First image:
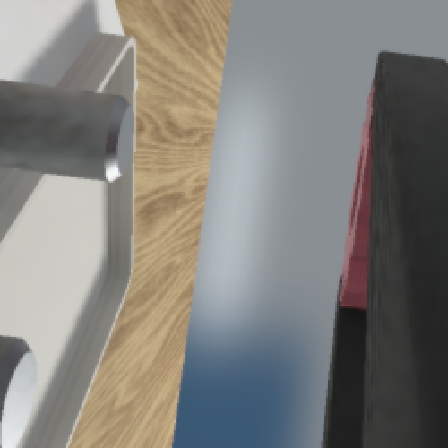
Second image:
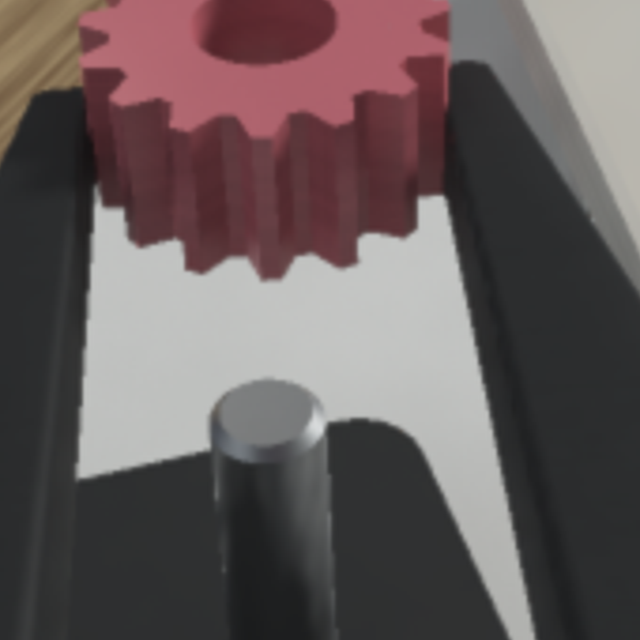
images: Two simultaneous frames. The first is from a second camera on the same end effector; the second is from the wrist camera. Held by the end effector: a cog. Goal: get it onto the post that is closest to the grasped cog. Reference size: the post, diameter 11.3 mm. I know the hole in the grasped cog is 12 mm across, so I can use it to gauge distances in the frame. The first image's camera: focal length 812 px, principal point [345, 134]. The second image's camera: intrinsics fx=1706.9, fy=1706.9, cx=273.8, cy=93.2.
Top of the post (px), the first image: [126, 140]
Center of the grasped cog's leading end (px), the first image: [356, 190]
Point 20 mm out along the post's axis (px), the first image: [278, 159]
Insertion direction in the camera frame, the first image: [-0.99, -0.13, -0.05]
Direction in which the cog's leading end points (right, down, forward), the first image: [-0.99, -0.15, -0.02]
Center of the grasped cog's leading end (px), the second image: [272, 161]
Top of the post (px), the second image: [266, 411]
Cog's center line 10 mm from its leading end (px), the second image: [266, 65]
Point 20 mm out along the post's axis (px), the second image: [253, 249]
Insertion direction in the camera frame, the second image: [0.05, 0.83, 0.56]
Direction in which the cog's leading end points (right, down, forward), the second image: [0.05, 0.81, 0.59]
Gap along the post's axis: 30.7 mm
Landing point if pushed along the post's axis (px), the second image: [289, 421]
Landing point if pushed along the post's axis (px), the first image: [122, 160]

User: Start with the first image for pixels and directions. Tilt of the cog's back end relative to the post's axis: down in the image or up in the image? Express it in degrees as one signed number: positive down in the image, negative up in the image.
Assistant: 1

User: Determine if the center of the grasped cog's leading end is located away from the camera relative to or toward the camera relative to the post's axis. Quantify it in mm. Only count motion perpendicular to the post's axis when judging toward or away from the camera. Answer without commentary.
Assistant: Toward, 0.3 mm

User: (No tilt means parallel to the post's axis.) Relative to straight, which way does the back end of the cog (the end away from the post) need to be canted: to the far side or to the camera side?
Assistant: Far side

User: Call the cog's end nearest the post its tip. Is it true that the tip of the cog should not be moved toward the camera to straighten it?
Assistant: No

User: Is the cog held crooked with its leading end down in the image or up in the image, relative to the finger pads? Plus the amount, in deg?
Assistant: Unclear from this view: somewhere between 10 deg up and 26 deg down. A closer look or another angle would help.

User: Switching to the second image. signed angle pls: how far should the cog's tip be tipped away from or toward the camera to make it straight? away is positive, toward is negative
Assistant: -2°

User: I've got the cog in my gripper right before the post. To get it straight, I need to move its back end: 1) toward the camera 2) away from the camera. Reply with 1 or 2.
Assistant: 2

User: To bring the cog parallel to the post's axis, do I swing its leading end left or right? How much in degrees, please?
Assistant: 0 deg
